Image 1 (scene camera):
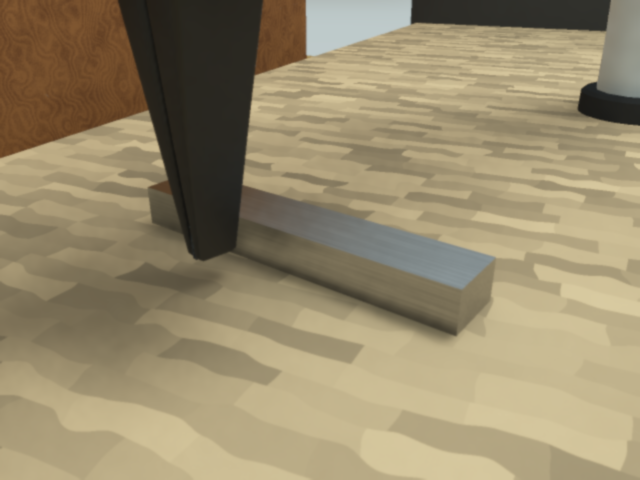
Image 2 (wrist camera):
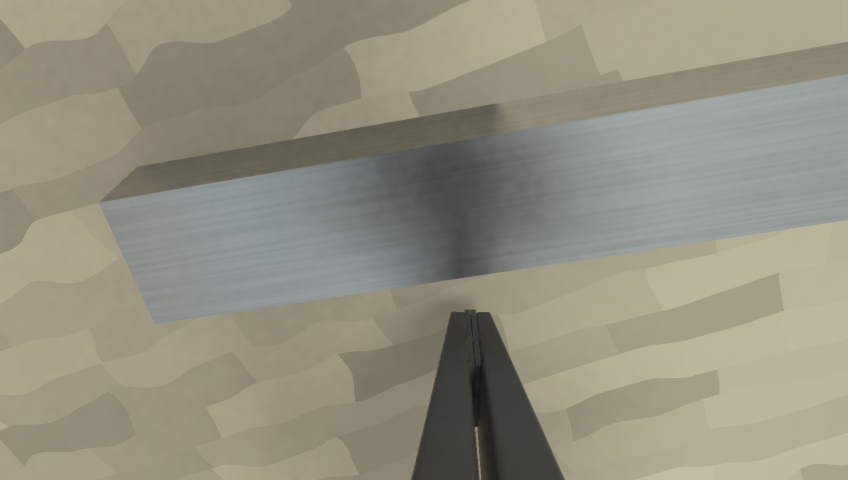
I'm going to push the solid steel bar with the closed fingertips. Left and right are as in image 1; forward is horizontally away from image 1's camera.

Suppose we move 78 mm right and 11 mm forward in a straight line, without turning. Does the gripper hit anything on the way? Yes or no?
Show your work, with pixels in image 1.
Path of the gripper's tip: [212, 253] to [392, 241]
Height above the table: 12 mm to 12 mm
After 18 mm, a finger hits the solid steel bar at [263, 224].
Answer: Yes
